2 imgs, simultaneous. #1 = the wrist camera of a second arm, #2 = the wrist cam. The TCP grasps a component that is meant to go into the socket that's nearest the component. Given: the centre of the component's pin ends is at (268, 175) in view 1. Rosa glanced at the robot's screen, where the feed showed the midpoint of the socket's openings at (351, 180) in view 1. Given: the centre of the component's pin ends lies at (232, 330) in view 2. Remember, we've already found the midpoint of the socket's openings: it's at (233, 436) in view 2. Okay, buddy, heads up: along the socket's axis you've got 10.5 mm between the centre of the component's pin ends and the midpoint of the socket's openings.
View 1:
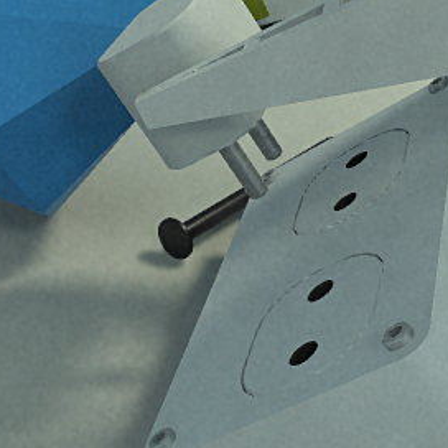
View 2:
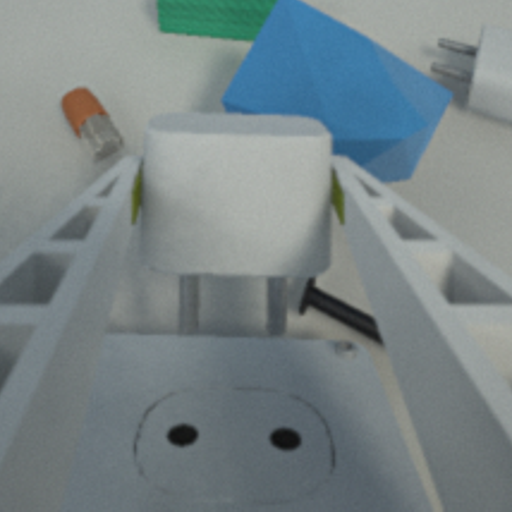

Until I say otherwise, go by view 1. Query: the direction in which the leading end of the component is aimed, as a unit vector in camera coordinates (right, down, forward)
[0.53, 0.79, 0.30]

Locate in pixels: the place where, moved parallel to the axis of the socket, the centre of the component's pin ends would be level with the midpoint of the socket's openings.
(295, 210)

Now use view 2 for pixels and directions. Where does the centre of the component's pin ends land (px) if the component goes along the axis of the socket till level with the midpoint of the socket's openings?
(232, 385)

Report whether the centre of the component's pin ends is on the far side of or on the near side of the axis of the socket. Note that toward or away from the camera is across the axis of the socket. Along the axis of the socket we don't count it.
far side

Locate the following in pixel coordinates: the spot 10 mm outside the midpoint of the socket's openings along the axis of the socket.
(234, 375)

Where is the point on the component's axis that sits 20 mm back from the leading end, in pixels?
(234, 231)

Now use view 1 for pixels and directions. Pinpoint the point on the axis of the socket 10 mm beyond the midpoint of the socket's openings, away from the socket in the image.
(325, 145)

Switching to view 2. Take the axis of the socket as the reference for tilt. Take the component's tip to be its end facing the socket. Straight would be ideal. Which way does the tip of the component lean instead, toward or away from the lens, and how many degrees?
Away from the lens, 3°

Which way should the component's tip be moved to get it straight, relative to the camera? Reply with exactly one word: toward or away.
toward

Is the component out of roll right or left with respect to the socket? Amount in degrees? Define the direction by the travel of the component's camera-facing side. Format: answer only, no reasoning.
2° right

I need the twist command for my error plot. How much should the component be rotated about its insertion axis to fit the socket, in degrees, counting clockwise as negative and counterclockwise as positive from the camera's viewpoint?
-2°

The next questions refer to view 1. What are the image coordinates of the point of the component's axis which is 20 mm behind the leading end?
(219, 101)

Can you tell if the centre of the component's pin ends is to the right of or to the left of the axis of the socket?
left

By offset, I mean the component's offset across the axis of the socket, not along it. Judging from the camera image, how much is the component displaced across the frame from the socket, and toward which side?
14.0 mm toward the left
